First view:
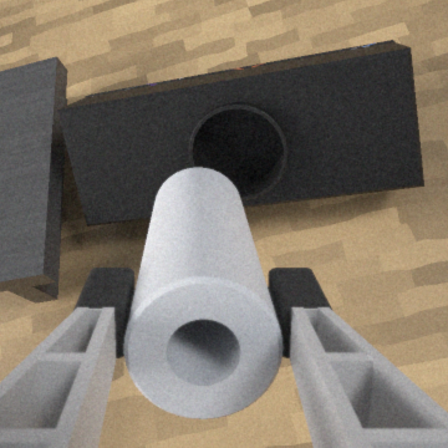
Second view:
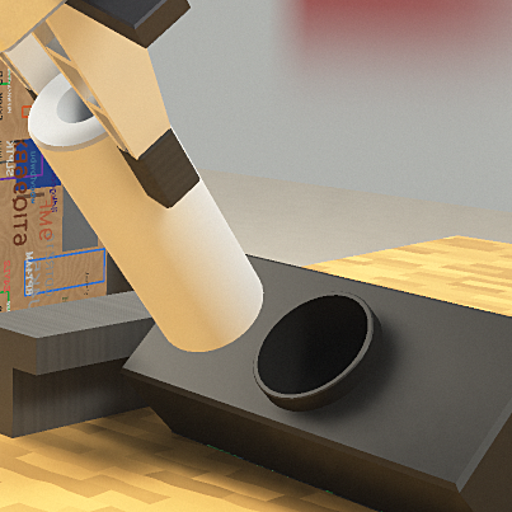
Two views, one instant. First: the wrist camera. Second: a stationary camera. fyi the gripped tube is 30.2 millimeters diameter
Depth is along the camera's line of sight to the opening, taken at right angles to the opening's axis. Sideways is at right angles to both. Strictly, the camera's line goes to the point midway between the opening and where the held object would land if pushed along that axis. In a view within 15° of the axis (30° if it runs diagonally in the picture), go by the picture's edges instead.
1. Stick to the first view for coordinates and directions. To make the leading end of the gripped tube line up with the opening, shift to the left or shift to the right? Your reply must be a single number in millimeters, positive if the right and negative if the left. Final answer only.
5.2

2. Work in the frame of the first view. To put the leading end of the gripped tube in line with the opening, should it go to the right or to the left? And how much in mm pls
5.2 mm right

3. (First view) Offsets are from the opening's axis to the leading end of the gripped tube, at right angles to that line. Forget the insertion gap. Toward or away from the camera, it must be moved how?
Toward the camera

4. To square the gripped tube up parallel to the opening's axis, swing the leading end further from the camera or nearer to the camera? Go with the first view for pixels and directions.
nearer

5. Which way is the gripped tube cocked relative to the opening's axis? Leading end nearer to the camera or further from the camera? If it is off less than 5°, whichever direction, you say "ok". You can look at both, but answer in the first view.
further
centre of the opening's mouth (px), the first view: [237, 154]
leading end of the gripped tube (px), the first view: [198, 209]
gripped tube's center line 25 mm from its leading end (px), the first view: [199, 237]
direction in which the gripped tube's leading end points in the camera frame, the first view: [0.00, -0.21, 0.98]
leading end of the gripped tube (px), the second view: [211, 306]
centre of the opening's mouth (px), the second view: [311, 343]
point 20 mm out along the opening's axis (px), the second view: [277, 299]
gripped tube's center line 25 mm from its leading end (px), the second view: [176, 251]
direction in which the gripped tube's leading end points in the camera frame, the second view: [0.39, 0.60, 0.70]
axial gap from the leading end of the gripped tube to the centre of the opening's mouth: 26.3 mm
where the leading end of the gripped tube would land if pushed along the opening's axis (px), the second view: [258, 364]
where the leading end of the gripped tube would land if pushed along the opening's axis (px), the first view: [209, 185]

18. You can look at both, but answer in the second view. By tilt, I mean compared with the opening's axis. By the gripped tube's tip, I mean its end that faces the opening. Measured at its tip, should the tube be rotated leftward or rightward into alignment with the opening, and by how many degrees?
Rightward, 5°

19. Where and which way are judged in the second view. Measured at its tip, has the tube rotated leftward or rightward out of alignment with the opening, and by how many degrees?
Leftward, 5°
